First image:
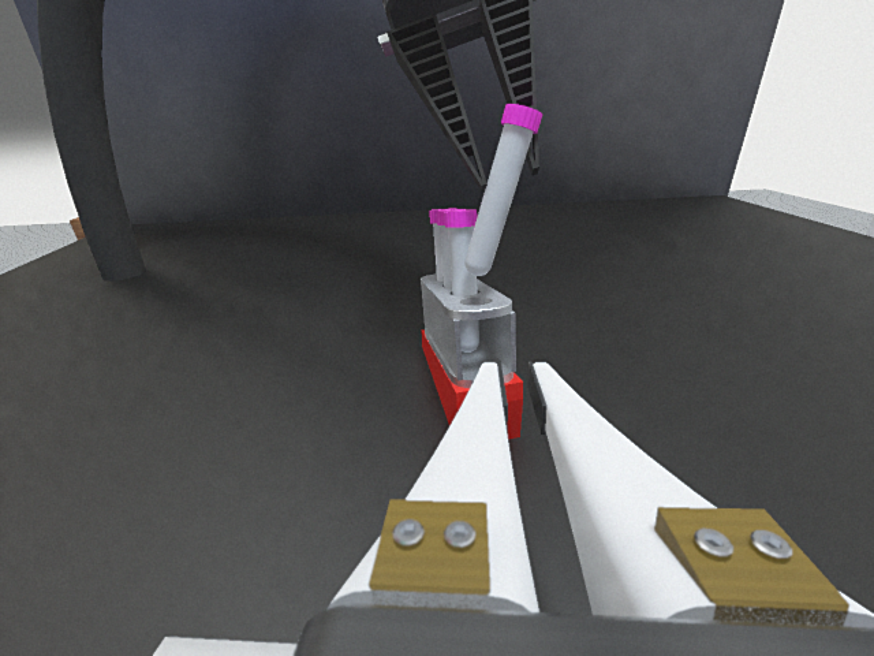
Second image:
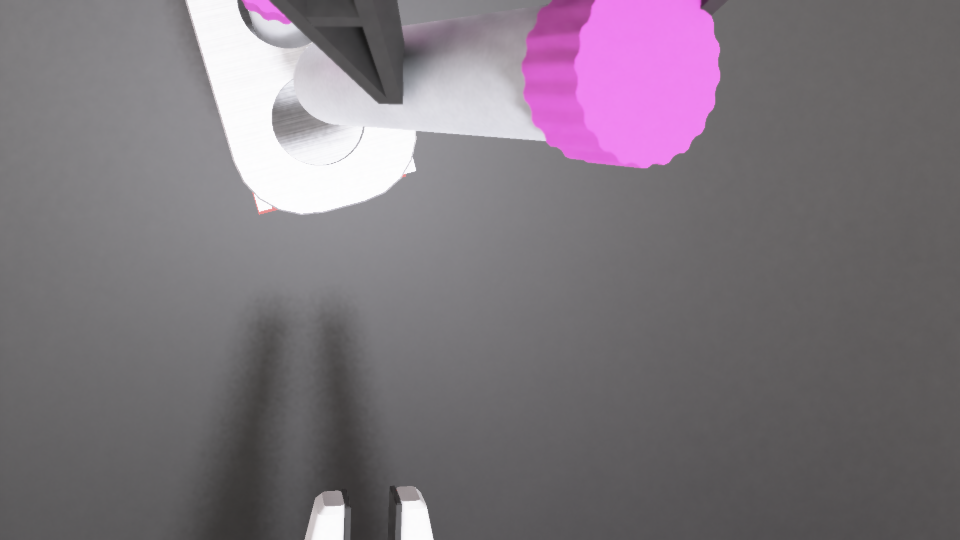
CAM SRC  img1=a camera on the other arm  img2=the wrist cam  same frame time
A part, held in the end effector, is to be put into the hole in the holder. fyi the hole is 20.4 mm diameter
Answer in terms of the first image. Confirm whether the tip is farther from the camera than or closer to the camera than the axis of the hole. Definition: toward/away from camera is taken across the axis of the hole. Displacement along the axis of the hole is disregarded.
farther
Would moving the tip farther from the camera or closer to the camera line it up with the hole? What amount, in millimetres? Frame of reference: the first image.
7.3 mm closer
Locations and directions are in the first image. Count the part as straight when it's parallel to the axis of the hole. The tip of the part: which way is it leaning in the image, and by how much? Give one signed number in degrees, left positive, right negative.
19°
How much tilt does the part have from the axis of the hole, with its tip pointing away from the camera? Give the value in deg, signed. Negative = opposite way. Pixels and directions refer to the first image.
2
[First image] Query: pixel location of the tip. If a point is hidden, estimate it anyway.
[474, 275]
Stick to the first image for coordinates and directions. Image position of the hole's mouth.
[475, 301]
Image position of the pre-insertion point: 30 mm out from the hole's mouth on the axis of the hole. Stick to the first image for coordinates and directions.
[473, 252]
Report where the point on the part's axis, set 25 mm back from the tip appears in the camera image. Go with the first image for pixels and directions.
[486, 236]
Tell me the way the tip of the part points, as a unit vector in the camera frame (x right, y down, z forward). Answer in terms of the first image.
[-0.26, 0.92, 0.31]
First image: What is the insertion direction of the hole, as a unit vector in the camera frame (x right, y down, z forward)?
[0.07, 0.96, 0.27]
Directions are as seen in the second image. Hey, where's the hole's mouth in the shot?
[318, 119]
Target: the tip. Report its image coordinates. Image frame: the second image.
[321, 81]
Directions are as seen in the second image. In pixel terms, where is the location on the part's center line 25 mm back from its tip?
[373, 79]
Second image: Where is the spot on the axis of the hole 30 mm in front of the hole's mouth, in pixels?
[324, 116]
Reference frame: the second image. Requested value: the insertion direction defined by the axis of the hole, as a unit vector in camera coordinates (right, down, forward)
[-0.22, -0.15, 0.96]
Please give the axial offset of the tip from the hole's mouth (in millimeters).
14.8
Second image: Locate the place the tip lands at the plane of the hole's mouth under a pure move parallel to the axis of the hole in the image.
[318, 85]
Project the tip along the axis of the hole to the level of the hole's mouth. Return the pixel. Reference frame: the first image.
[475, 298]
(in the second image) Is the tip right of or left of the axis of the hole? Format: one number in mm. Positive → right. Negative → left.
0.2
